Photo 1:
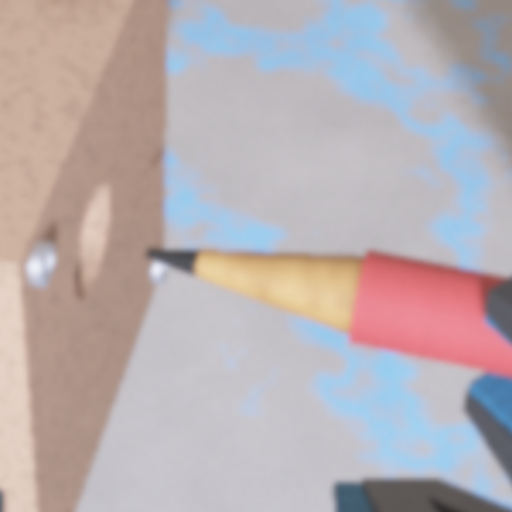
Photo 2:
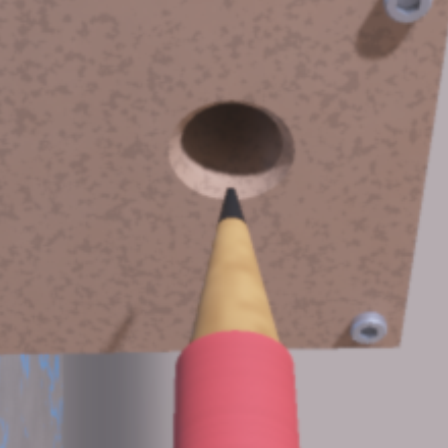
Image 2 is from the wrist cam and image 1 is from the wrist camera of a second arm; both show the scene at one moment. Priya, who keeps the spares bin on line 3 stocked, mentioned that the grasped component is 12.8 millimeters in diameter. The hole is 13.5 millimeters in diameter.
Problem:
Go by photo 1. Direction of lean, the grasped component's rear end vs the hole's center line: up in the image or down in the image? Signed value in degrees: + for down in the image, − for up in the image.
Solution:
0

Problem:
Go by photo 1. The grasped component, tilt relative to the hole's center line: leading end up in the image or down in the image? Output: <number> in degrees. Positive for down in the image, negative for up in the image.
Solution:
0
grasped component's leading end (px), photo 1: (146, 252)
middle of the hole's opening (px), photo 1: (93, 241)
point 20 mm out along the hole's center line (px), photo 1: (235, 270)
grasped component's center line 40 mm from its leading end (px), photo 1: (437, 312)
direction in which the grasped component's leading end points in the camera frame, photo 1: [-0.97, -0.19, 0.14]
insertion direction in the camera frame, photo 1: [-0.97, -0.19, 0.14]
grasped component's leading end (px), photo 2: (230, 190)
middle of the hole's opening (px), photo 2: (231, 152)
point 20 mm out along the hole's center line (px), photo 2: (233, 259)
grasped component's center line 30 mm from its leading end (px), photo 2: (234, 375)
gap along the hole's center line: 8 mm
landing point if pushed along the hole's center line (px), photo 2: (230, 152)
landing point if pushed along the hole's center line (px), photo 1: (93, 241)

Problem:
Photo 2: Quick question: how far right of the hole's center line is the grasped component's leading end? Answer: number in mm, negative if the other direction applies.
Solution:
0

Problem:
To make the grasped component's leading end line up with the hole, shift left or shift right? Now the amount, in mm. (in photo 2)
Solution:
0 mm
